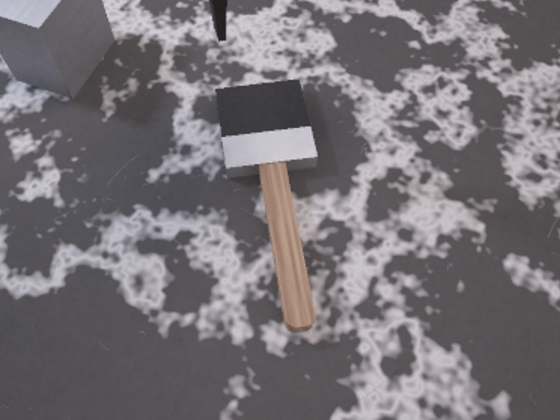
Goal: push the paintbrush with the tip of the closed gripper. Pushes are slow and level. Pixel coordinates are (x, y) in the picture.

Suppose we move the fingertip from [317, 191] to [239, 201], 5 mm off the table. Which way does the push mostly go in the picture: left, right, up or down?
left

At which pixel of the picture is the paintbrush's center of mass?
[271, 164]

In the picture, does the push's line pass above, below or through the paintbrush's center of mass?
Below it

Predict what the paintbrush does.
It slides, and turns clockwise by about 25° (seen from above).
